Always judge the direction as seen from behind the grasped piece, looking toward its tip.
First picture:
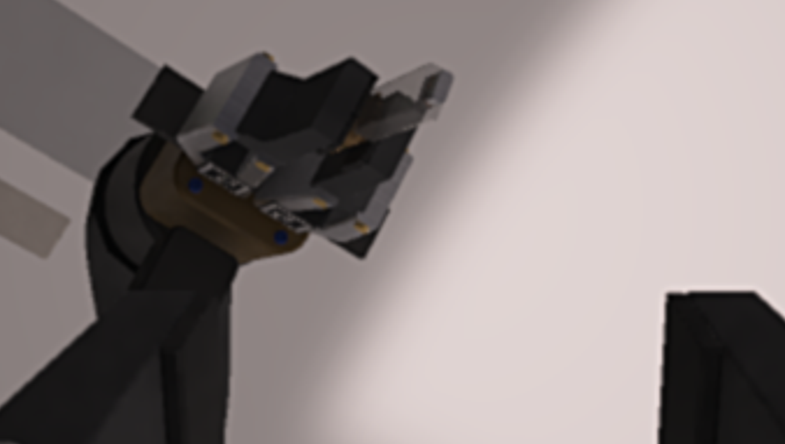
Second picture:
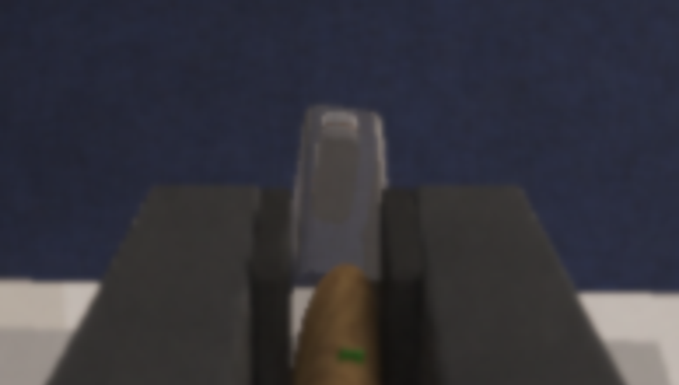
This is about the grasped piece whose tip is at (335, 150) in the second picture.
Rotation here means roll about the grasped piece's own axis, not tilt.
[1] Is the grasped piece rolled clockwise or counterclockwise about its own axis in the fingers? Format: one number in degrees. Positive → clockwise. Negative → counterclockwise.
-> 8
